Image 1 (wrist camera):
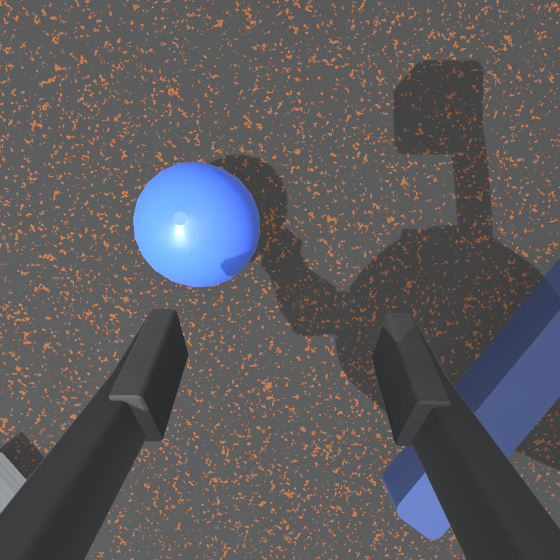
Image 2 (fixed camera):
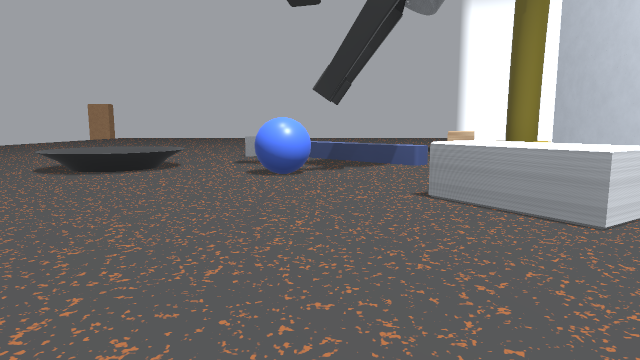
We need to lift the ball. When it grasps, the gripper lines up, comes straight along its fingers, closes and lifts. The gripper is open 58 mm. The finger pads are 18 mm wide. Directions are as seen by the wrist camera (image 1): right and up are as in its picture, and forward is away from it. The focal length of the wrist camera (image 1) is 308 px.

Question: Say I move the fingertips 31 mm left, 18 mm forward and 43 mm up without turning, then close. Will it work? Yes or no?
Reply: No

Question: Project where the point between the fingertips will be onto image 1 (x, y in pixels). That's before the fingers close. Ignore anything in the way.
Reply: [193, 204]

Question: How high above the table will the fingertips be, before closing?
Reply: 53 mm

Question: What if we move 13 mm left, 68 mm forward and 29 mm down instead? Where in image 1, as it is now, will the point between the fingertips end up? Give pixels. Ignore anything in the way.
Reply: [254, 368]

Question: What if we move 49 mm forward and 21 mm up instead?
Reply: [280, 269]
